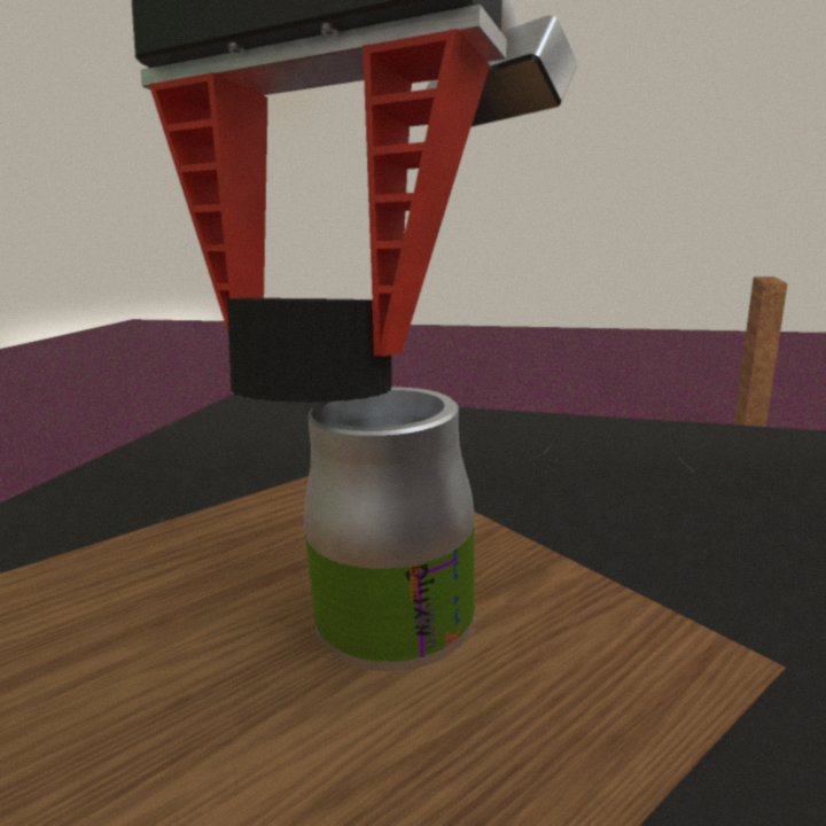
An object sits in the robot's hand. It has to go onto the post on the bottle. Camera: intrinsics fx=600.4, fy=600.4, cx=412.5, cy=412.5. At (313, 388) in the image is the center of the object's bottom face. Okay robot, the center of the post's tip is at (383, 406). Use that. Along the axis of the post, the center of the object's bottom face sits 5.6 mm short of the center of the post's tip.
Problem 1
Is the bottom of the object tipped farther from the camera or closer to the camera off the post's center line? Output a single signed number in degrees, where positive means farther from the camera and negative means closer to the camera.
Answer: -6
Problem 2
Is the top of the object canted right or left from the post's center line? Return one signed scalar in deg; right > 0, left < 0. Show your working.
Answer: Bottom at (313, 388)
30 mm back along its center line: (311, 301)
If it were straight, that would be at (304, 302)
The difference has a component of 6.2 px right
At about 2.97 px/mm, that's 6.2 / 2.97 = 2.1 mm
Its top leans asin(2.1 / 30) = 4° that way, so its bottom points left
So: 4
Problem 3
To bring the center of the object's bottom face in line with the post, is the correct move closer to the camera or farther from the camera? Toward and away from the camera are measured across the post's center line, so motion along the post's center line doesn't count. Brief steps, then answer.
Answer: Bottom at (313, 388), post at (383, 406)
Gap along the axis ≈ 5.6 mm
Pushed straight on, it lands at (314, 403)
Its miss has a component of 8.5 px farther from the camera
Scale that way ≈ 0.83 px/mm
Offset = 8.5 / 0.83 = 10.2 mm
So: Closer
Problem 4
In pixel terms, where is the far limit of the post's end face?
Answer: (378, 387)
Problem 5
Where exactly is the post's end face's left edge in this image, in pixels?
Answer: (311, 412)
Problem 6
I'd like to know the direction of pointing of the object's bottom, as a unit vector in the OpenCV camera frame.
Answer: [-0.02, 0.98, 0.20]
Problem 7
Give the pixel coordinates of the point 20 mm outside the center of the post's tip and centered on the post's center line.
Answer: (380, 349)
